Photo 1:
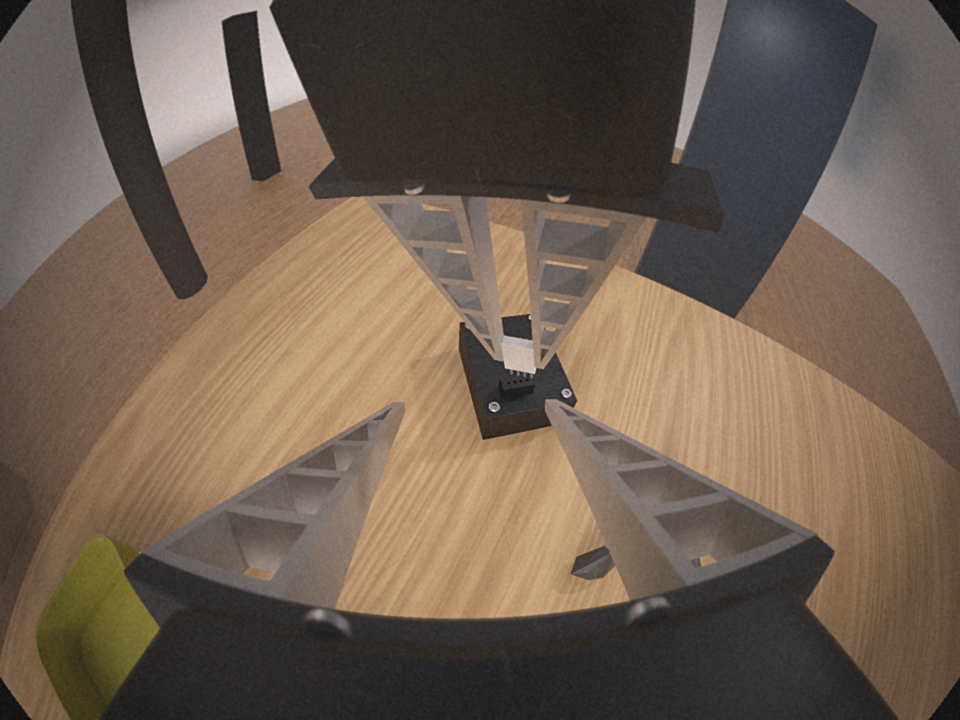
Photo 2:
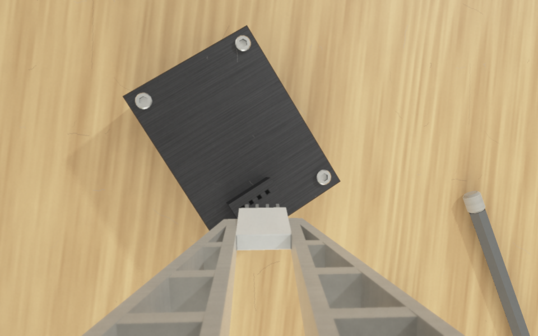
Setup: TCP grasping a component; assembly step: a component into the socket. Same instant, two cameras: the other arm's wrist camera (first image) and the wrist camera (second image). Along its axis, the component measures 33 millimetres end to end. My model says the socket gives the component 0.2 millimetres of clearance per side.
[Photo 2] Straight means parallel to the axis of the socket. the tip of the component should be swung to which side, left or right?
left

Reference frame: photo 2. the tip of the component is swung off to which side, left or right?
right

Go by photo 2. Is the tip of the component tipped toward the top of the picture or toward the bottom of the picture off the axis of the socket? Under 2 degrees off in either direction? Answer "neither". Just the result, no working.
Up

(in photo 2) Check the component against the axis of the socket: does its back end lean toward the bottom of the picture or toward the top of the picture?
Down

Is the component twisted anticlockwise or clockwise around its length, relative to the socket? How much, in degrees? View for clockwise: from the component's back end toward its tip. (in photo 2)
Clockwise, 30 degrees

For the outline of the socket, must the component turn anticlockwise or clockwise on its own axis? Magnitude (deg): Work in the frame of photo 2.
Anticlockwise, 30 degrees

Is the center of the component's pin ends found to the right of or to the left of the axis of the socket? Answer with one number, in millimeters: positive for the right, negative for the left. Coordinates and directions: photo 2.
+1

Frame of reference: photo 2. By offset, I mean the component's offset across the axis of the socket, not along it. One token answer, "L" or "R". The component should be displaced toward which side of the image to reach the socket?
L

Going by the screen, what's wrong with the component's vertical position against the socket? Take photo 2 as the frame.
It's low

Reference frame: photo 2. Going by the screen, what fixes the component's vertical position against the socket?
Bring it higher
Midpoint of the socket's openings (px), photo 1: (517, 381)
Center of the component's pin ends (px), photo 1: (521, 375)
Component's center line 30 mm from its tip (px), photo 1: (518, 345)
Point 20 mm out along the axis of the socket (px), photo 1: (524, 358)
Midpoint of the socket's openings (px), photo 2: (255, 199)
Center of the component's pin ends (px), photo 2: (262, 205)
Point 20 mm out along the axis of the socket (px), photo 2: (265, 204)
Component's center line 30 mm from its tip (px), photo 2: (263, 238)
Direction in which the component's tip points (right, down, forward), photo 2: [-0.03, -0.22, 0.98]
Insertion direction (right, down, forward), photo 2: [-0.19, 0.00, 0.98]
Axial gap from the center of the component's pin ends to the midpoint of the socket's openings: 8 mm
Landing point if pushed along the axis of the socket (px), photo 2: (258, 203)
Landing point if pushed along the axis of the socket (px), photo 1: (519, 383)

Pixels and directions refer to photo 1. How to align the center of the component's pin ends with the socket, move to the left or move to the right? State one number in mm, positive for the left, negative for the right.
+1
